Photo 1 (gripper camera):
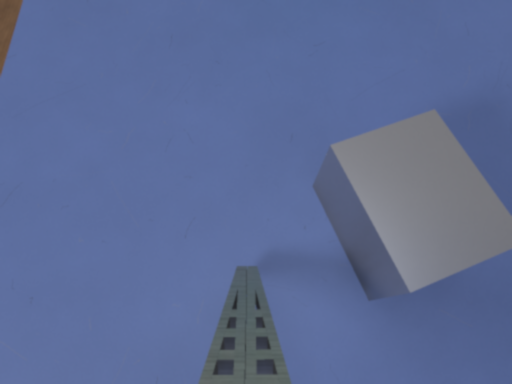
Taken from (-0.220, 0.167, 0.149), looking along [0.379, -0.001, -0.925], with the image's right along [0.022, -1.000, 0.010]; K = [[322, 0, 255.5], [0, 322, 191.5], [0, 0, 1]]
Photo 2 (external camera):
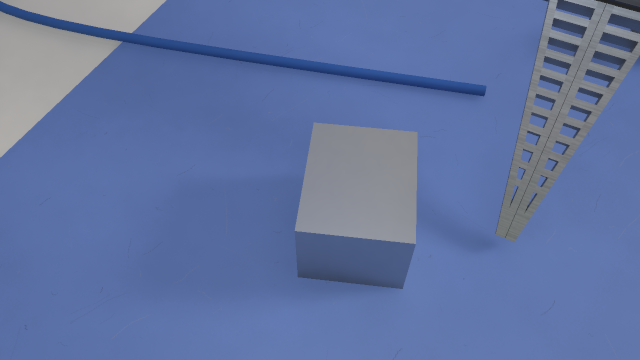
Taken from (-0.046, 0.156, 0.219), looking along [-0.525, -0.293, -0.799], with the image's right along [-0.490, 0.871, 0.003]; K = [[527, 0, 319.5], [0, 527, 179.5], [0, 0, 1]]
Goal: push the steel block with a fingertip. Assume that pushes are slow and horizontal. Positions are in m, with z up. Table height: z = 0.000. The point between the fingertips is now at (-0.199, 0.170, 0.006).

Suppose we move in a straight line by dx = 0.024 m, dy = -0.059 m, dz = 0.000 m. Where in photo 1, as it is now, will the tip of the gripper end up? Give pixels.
(375, 222)

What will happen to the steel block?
It slides along with almost no turn.

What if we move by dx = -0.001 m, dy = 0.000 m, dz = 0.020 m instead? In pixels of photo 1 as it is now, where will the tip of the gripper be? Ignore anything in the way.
(246, 266)

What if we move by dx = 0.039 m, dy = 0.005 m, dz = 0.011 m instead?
(238, 180)

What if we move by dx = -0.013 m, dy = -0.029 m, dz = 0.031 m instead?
(333, 301)
